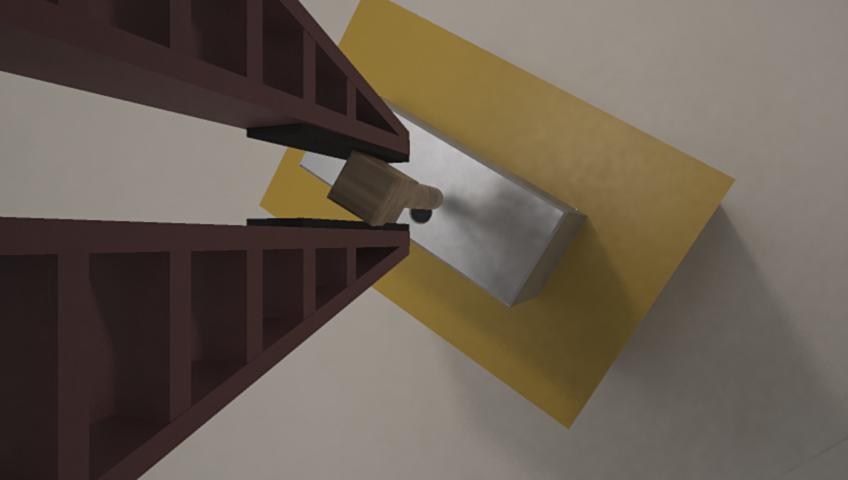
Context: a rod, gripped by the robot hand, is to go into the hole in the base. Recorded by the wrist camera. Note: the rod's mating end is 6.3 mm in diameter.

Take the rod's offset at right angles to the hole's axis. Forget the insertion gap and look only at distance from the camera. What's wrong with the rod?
Too close to the camera.
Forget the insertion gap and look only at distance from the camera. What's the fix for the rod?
Move it away from the camera.
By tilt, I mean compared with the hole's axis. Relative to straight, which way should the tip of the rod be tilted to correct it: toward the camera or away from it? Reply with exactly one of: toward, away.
toward
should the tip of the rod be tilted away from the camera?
no
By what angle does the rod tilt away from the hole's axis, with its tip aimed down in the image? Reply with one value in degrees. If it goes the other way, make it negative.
0
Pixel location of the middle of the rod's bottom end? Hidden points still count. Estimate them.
(432, 198)
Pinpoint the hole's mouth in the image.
(420, 211)
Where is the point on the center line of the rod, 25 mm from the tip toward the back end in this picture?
(412, 195)
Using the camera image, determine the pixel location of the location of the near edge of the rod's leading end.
(443, 199)
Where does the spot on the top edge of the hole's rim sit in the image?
(422, 200)
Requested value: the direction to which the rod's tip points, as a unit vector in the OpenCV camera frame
[0.20, -0.04, 0.98]
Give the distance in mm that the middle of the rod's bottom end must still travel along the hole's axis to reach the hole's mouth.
10 mm
